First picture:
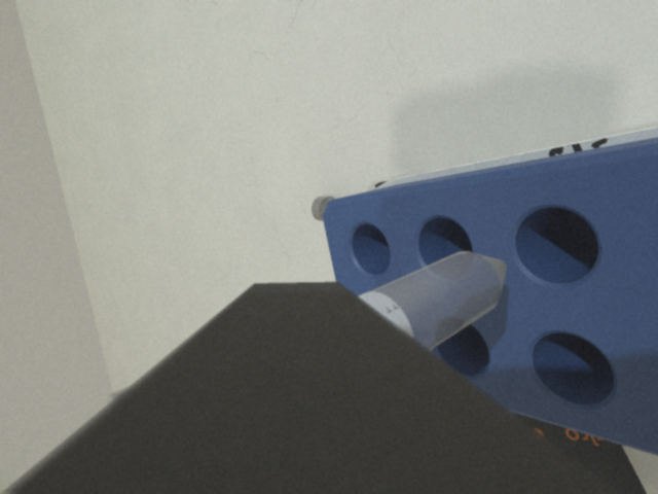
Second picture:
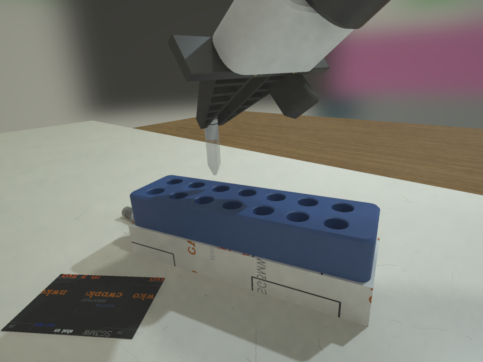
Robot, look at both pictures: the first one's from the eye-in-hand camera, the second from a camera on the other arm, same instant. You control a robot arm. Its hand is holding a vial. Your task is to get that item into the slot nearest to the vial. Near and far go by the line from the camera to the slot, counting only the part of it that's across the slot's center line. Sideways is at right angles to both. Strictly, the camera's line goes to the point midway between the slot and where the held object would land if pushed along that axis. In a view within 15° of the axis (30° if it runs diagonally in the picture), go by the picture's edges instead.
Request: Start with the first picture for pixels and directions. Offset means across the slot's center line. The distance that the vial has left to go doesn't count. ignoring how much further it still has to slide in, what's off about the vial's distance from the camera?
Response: it's too far
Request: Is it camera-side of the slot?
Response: No.
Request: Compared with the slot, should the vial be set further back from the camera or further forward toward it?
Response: Further forward
